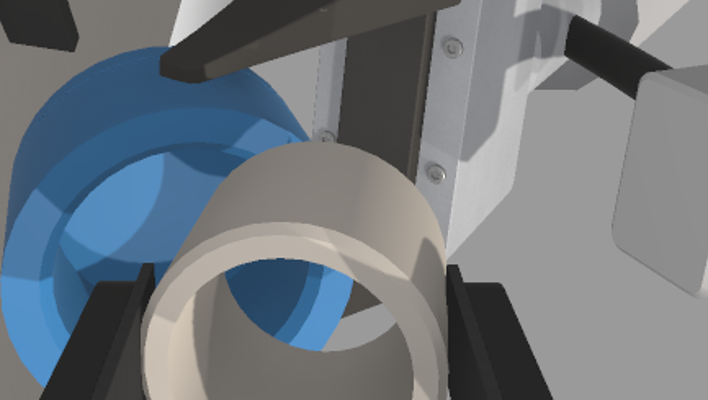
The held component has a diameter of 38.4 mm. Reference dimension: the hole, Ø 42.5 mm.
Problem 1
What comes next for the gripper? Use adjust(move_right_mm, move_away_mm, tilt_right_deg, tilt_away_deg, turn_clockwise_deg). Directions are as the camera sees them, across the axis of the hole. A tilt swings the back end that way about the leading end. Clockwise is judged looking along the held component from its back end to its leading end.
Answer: adjust(-20.0, 1.5, 20, 10, 0)
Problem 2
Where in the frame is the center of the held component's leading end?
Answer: (319, 261)
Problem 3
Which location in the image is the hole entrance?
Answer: (187, 275)
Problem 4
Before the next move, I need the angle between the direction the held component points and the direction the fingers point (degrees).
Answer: 8
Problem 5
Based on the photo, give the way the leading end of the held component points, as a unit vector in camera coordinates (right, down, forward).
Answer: [0.12, -0.19, 0.97]
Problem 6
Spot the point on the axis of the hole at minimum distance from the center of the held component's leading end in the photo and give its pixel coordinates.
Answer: (199, 323)
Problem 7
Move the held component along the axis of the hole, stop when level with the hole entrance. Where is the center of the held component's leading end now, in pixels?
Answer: (297, 219)
